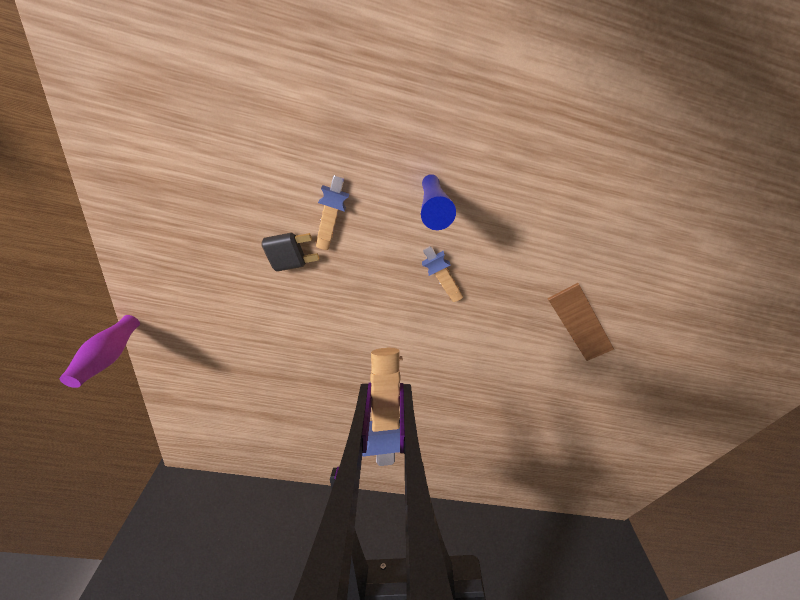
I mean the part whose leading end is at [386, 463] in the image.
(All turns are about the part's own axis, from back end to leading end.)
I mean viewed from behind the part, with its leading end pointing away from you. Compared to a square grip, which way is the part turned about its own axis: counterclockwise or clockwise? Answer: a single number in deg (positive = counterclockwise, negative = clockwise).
8.8
